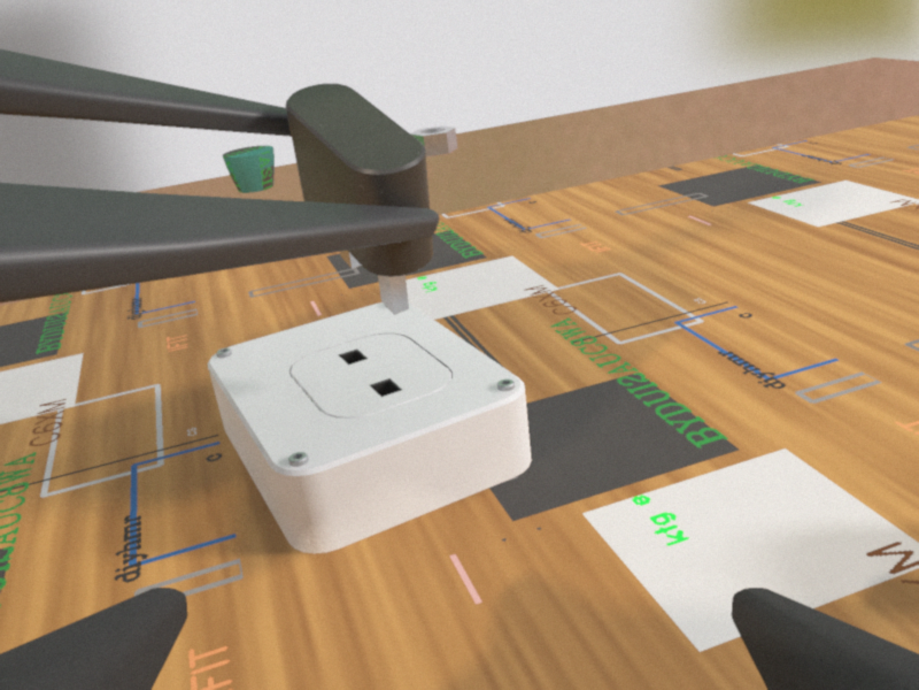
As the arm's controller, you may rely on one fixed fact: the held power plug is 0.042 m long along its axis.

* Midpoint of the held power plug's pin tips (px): (373, 283)
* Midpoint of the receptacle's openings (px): (368, 371)
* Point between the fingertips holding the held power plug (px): (377, 171)
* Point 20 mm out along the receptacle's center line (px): (355, 298)
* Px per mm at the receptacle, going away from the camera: 1.7
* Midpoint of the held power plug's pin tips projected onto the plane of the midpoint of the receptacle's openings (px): (387, 365)

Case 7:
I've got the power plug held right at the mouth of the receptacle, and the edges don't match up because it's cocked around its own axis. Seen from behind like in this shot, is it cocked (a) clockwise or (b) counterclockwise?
b

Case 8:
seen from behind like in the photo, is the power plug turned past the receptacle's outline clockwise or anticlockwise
anticlockwise

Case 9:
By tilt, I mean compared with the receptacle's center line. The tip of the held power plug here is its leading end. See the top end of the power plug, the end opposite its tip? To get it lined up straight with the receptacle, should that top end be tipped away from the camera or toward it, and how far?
Away from the camera, 17.1 degrees.

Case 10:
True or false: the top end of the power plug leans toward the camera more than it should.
True

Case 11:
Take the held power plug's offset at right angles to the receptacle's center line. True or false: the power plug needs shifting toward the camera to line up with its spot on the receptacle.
True

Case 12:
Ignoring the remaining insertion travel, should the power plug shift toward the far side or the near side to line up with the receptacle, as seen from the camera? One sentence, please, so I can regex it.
It should shift toward the near side.
